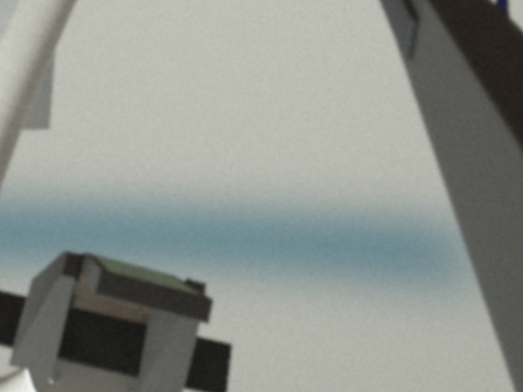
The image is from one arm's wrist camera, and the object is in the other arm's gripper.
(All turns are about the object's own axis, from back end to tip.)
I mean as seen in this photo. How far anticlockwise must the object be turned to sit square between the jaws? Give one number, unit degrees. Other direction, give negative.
1.6
